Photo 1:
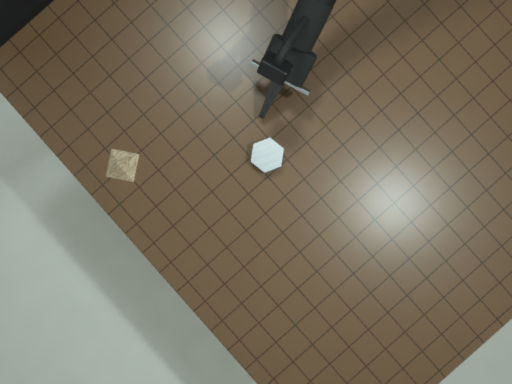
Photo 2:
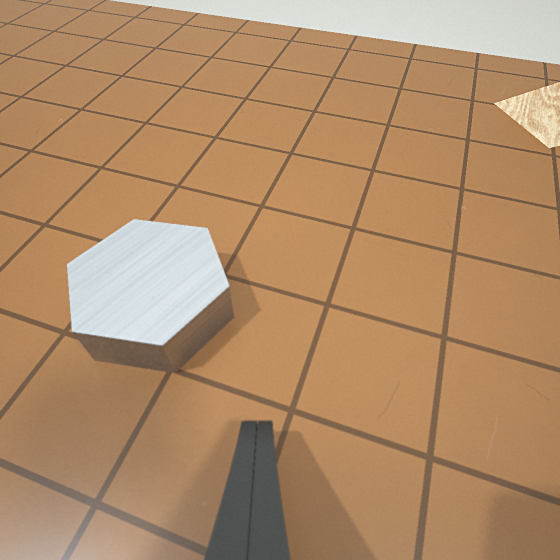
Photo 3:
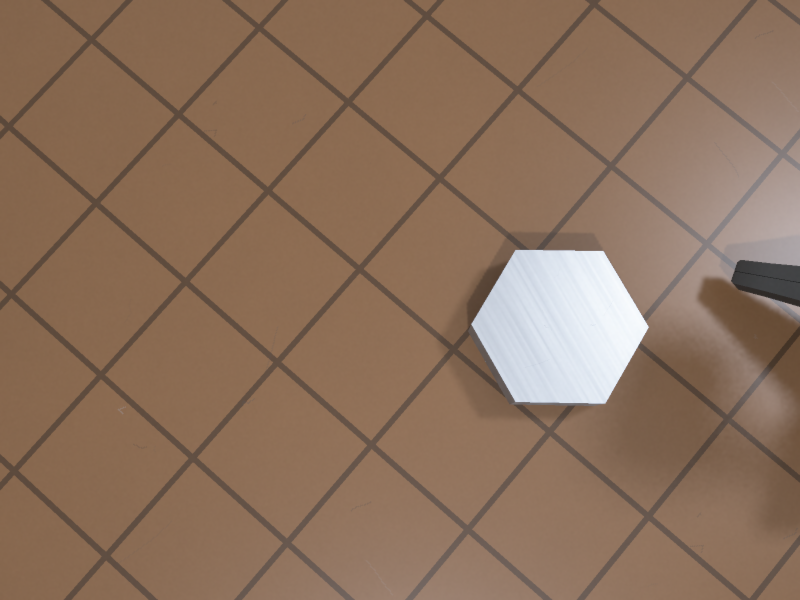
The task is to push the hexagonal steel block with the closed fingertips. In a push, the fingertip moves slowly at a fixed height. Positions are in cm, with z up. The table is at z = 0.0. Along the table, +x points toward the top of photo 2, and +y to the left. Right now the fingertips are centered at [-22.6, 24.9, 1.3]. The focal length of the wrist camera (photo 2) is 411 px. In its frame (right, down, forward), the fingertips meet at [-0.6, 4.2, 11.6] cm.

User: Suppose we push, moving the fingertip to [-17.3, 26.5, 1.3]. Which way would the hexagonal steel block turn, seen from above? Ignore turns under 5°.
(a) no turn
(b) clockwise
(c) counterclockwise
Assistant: c
